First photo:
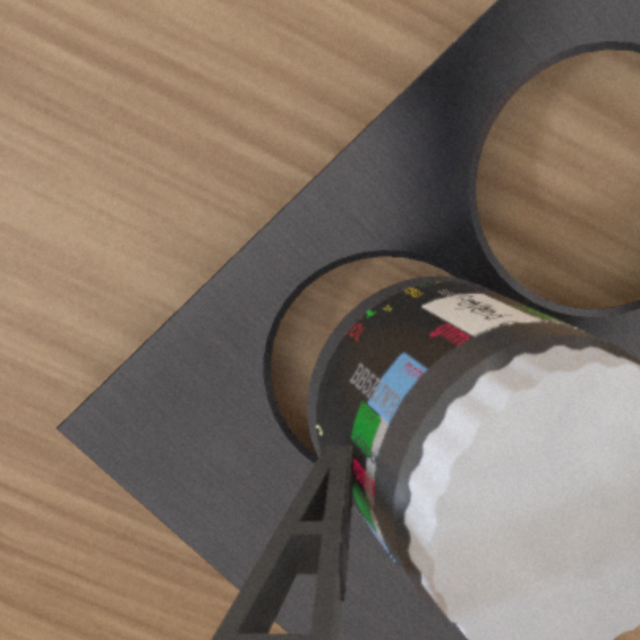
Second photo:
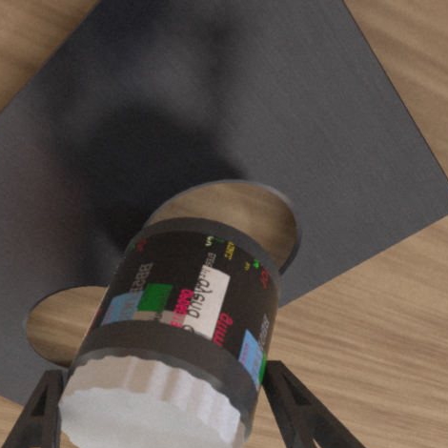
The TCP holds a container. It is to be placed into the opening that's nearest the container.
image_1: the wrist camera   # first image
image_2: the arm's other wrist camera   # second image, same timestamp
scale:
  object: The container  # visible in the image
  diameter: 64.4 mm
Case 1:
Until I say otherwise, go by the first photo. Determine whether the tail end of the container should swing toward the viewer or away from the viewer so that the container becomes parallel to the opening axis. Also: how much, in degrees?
Away, 1.4°

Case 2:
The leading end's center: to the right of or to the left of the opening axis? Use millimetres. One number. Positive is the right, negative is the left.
9.7

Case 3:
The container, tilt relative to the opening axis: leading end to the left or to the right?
Left

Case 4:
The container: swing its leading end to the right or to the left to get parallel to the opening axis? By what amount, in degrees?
Right, 21.0°
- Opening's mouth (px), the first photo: [388, 374]
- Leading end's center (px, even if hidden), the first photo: [423, 395]
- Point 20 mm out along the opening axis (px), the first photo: [386, 398]
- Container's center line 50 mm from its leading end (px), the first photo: [510, 464]
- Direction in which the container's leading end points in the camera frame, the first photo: [-0.36, -0.31, 0.88]
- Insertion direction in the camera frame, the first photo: [0.00, -0.35, 0.94]
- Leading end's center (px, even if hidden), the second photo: [199, 278]
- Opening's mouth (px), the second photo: [216, 250]
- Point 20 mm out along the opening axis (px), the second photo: [224, 283]
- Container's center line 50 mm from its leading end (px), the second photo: [166, 374]
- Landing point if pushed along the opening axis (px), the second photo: [194, 250]
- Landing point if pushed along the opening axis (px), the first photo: [422, 375]

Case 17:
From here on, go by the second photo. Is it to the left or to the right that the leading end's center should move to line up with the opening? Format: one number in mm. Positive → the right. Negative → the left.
9.3
